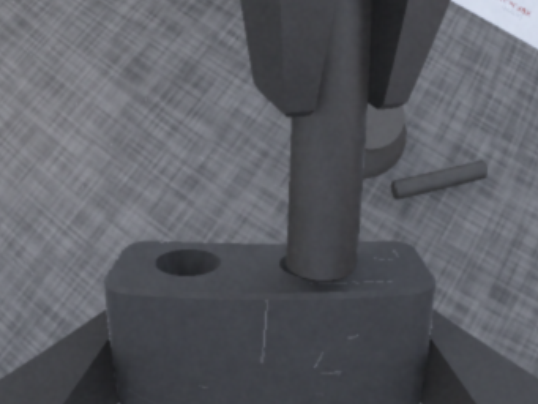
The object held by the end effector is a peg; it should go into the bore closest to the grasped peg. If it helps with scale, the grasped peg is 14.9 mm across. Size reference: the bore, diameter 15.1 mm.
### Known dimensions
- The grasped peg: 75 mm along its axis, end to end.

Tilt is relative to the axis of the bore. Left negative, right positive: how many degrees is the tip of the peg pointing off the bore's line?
-2°
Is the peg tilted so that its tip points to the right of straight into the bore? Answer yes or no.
no
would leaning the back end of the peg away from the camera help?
yes
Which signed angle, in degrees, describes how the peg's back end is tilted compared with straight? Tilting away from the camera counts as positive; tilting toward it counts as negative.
-3°
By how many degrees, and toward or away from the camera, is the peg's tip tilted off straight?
3 degrees, away from the camera.
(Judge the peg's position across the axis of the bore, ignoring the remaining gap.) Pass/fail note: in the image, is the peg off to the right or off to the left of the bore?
Off to the right
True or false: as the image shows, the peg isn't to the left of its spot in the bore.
True
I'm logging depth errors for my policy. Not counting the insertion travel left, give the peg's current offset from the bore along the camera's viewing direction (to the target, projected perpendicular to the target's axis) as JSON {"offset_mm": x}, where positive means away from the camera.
{"offset_mm": -8}
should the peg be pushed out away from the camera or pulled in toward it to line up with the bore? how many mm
pushed out away from the camera, 8 mm
